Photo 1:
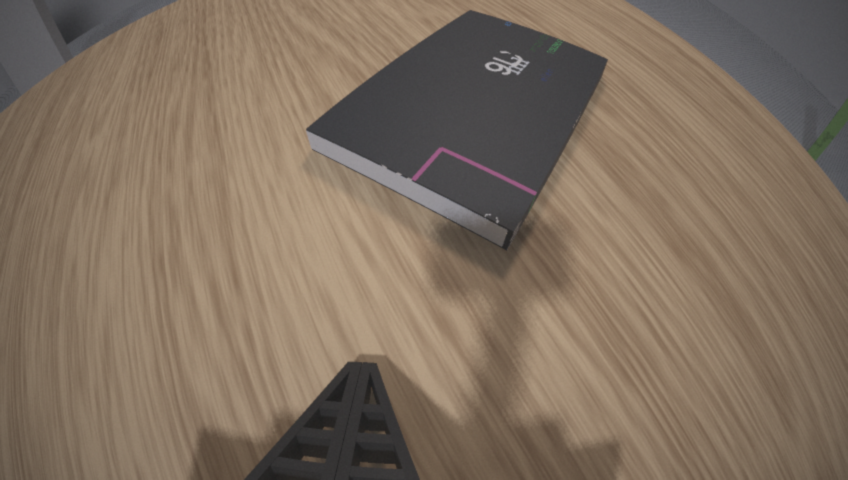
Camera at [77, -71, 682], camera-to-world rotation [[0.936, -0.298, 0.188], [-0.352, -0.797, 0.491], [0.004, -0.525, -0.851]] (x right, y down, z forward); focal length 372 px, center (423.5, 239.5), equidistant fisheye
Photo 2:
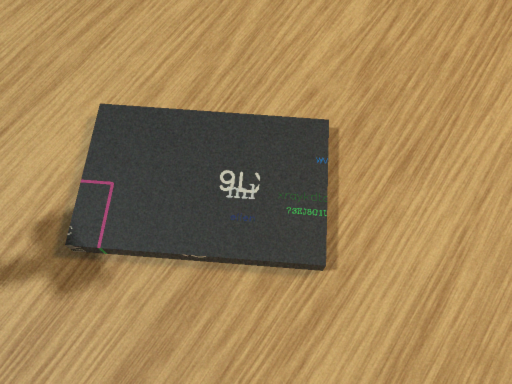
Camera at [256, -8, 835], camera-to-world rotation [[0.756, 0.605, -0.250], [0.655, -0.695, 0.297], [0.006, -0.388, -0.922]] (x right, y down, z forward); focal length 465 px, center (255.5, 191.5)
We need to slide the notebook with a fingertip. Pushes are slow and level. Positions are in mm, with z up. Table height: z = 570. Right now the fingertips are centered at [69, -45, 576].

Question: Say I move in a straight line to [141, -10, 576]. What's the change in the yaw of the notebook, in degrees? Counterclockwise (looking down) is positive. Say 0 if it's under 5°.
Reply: 8

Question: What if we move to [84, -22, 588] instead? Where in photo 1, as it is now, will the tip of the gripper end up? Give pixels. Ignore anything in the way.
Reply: [385, 267]

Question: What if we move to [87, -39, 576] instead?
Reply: [415, 330]
